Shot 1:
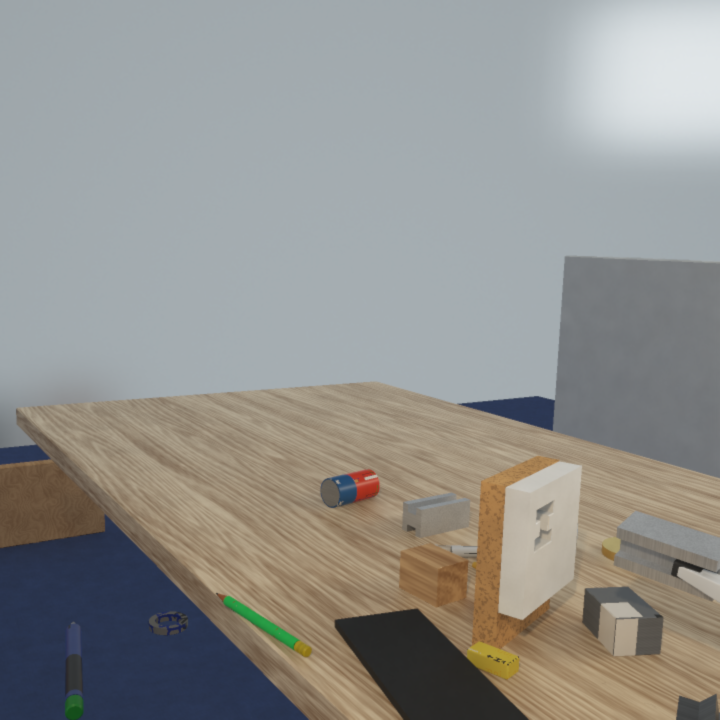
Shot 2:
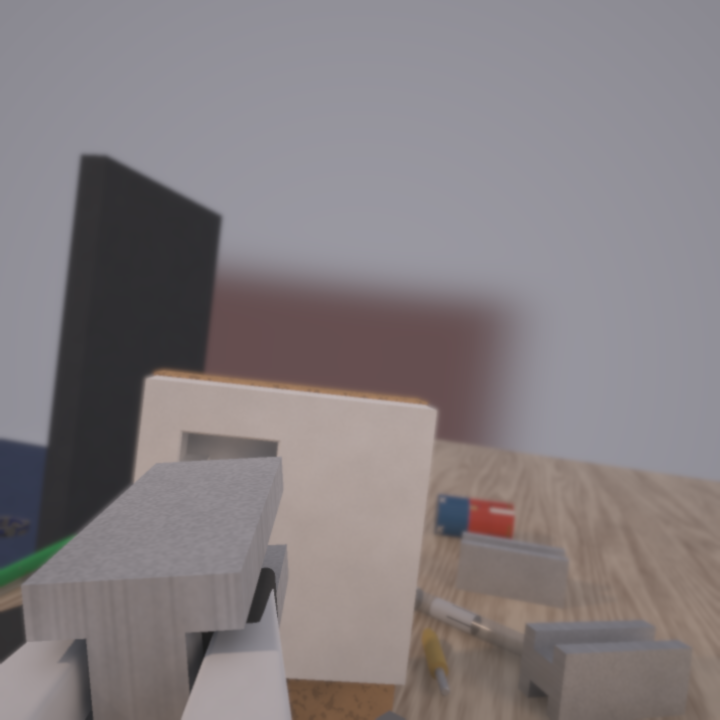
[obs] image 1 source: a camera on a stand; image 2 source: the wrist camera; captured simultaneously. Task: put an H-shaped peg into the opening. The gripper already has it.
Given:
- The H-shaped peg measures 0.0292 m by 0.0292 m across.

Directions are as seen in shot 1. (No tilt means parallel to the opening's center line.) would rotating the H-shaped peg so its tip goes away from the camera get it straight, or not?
no
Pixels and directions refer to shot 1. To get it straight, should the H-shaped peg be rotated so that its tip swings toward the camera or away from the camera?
Toward the camera
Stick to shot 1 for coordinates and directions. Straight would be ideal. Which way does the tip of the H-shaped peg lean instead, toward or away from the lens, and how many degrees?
Away from the lens, 3°
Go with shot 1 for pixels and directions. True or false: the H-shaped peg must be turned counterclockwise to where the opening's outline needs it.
False
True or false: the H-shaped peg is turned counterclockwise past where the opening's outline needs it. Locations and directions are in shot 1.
True
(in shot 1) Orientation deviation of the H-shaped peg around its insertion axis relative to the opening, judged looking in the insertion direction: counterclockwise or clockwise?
counterclockwise
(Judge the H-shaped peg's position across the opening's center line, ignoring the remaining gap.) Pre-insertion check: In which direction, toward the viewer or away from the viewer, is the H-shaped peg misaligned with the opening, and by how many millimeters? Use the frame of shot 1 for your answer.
Away from the viewer, 2 mm
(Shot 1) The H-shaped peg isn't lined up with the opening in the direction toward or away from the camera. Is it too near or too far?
Too far
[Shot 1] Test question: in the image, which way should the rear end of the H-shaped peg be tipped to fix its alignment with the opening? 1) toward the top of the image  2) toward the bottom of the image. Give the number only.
1
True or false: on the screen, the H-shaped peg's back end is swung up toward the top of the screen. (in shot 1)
False
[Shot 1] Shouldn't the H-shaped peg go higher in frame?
No
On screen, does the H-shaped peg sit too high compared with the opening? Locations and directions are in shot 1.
Yes
